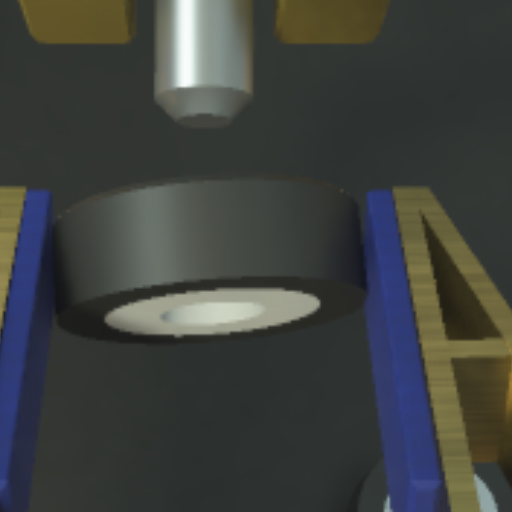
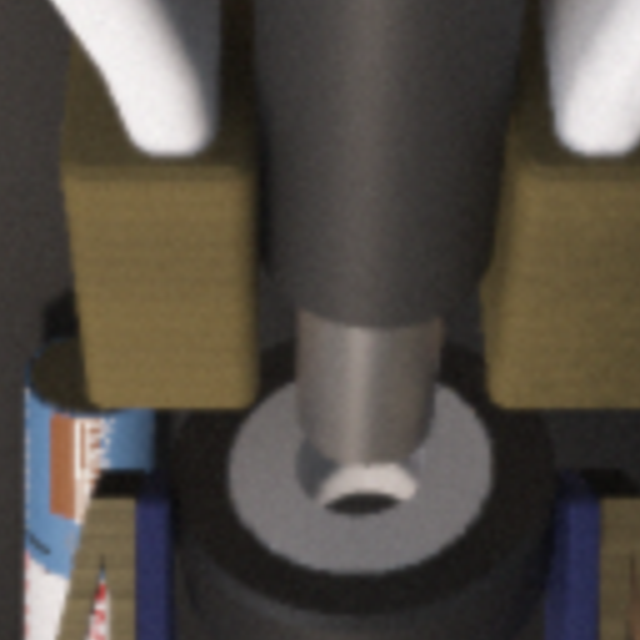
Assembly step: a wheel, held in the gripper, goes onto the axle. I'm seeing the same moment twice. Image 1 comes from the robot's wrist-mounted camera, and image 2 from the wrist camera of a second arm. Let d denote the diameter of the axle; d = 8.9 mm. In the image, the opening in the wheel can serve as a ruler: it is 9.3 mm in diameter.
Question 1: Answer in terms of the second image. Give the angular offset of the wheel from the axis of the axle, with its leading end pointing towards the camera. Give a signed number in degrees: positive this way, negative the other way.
-3
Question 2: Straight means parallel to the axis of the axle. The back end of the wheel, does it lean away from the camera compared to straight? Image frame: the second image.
No
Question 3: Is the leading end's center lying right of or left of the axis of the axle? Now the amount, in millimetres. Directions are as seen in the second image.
Left, 0.2 mm
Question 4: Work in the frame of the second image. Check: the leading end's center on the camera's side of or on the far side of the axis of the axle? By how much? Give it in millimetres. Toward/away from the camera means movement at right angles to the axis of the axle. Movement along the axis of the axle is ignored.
Far side, 3.1 mm
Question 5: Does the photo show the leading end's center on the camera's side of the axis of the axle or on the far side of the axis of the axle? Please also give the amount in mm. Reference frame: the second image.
Far side, 3.1 mm
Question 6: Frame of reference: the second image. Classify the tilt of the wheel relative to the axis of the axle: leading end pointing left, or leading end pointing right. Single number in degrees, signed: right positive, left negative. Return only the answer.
-5
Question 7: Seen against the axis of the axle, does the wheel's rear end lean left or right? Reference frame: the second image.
Right
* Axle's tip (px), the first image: (204, 121)
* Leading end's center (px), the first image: (204, 216)
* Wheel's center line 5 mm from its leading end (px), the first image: (209, 269)
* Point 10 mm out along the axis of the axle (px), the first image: (204, 230)
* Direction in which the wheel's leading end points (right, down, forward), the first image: [-0.08, -0.88, 0.48]
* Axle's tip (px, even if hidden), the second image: (364, 430)
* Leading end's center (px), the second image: (360, 463)
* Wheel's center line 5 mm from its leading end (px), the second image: (363, 507)
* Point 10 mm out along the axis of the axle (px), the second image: (359, 516)
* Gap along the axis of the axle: 8.0 mm
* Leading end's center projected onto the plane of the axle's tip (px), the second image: (363, 392)
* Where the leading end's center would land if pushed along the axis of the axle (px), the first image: (205, 130)
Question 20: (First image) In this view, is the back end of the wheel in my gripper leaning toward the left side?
No
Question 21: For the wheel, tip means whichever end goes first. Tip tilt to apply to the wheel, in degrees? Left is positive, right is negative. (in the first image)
-4°
